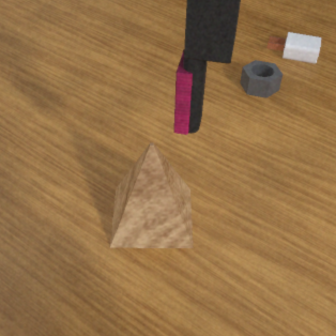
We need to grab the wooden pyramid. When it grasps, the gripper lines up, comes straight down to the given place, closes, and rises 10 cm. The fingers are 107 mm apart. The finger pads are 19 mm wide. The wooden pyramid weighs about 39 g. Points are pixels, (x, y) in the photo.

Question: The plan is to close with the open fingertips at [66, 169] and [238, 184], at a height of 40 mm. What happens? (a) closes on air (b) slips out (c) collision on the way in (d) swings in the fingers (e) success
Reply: e
